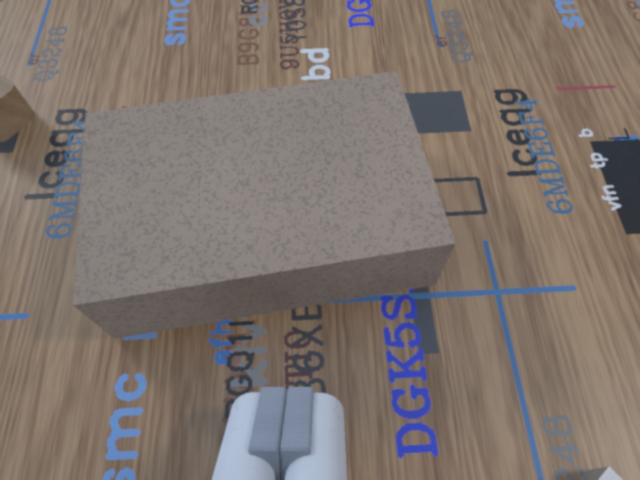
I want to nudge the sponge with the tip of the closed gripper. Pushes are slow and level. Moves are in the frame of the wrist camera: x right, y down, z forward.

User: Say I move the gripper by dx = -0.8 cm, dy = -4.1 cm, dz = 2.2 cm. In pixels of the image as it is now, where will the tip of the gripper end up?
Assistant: (267, 248)

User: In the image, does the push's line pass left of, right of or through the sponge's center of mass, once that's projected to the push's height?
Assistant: Through it

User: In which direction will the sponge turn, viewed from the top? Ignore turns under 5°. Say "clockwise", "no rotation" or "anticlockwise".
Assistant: no rotation
